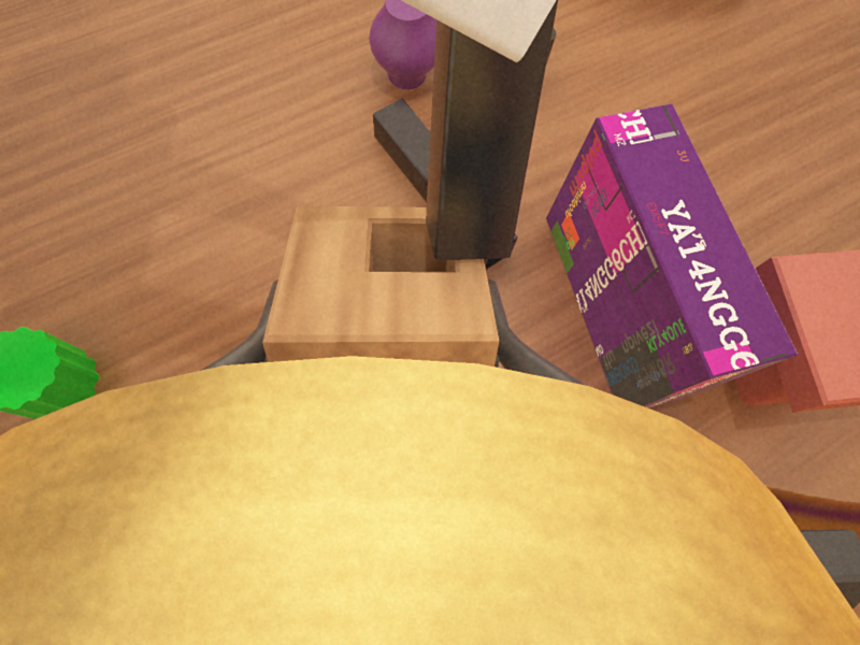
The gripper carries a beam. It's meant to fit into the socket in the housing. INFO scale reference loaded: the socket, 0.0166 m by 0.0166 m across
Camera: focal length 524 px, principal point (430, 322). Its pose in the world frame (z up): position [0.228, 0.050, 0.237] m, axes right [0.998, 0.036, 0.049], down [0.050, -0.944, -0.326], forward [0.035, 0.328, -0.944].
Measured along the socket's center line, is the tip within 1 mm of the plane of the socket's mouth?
yes
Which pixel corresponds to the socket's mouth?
(411, 243)
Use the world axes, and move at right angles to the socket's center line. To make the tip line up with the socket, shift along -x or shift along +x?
-x
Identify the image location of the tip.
(466, 238)
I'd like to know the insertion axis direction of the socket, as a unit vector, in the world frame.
[0.02, -0.44, -0.90]
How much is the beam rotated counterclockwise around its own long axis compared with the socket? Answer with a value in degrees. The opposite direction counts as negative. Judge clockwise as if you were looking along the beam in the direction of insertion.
5.1
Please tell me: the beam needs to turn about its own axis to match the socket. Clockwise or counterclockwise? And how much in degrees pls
5.1° clockwise
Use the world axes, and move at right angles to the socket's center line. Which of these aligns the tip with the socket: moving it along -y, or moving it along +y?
-y
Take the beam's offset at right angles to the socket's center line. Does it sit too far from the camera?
Yes.
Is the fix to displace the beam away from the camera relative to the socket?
No
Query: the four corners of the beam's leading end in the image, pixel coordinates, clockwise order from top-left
(424, 219), (494, 217), (512, 258), (435, 260)
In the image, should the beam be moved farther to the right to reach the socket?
No
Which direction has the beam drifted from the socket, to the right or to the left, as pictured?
It has drifted to the right.
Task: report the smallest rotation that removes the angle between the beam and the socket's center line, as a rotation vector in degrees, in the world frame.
[3, -1, 0]
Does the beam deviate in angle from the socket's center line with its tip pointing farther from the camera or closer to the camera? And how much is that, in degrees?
3.0° closer
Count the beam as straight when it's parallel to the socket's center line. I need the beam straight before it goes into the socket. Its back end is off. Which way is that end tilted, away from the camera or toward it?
Away from the camera.
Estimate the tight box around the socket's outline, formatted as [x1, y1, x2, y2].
[368, 220, 456, 269]
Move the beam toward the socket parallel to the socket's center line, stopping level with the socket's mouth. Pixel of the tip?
(466, 241)
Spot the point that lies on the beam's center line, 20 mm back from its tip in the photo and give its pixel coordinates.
(477, 140)
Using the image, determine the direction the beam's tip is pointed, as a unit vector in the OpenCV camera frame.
[-0.05, 0.75, 0.66]
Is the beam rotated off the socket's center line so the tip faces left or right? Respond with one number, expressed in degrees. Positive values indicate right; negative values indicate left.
-0.6
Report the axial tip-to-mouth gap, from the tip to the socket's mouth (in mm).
0.9
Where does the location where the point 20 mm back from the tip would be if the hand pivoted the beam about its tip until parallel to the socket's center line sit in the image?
(476, 143)
